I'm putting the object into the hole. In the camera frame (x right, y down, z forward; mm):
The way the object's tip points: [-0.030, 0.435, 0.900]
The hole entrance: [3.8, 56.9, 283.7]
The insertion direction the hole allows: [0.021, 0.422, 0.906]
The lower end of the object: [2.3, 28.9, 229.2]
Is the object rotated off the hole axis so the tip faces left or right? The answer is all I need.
Left
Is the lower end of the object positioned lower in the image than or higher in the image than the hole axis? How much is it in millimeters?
2.3 mm higher
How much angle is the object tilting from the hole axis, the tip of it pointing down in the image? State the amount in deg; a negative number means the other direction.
0.8
